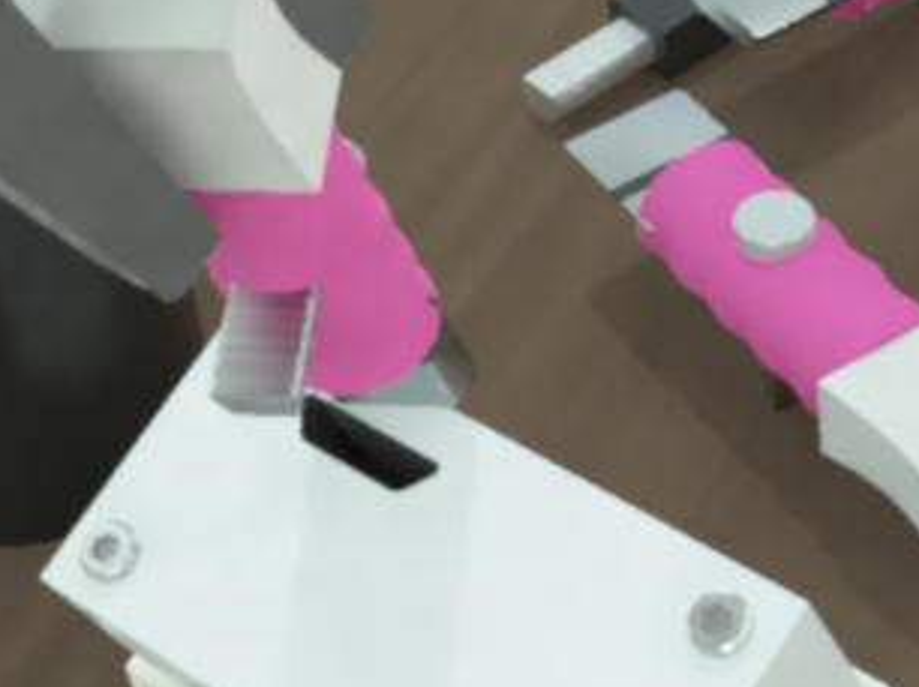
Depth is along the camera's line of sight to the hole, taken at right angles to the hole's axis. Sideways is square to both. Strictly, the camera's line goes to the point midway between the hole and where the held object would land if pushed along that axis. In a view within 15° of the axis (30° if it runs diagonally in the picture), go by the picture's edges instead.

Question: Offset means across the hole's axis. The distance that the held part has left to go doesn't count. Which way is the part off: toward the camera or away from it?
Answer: Away from the camera, 1.5 mm.
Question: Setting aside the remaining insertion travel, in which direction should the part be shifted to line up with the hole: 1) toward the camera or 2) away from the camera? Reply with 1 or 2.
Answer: 1
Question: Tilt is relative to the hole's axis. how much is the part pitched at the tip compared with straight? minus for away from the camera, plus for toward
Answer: -6°
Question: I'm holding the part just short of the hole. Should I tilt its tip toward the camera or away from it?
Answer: Toward the camera.
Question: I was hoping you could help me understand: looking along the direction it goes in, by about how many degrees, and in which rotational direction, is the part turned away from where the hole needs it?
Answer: 27° counterclockwise
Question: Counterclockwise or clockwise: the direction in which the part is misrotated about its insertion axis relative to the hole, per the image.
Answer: counterclockwise
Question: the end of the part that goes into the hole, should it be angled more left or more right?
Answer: right
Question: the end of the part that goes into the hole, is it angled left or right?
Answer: left
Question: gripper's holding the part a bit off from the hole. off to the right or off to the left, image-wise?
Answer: to the right
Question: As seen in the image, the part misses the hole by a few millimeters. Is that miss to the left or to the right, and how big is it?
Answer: To the right, 6.2 mm
